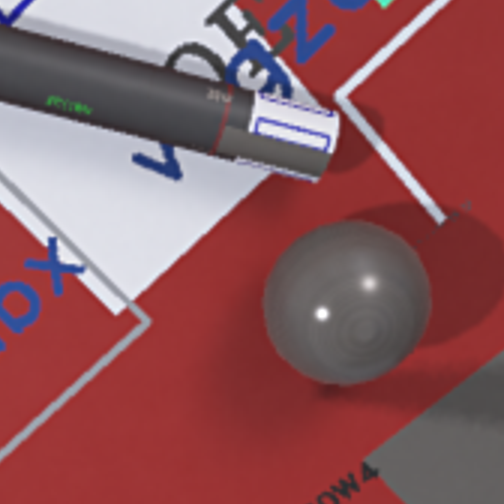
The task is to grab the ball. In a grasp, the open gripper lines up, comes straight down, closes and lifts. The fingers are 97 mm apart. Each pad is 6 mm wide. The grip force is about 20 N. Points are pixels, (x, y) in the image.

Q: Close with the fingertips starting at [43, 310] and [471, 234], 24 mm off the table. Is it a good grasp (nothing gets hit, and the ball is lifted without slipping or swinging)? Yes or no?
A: No
